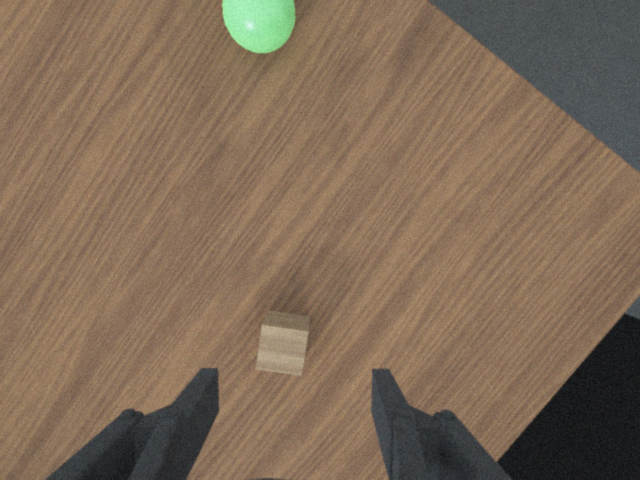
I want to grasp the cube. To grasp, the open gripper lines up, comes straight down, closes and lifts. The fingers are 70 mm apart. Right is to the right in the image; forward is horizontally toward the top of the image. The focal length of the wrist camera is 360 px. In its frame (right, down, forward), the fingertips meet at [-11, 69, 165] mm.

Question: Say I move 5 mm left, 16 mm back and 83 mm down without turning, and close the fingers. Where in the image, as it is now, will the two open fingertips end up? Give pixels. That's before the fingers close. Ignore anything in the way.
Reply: [244, 348] and [345, 348]

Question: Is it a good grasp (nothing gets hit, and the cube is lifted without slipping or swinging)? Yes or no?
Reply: Yes
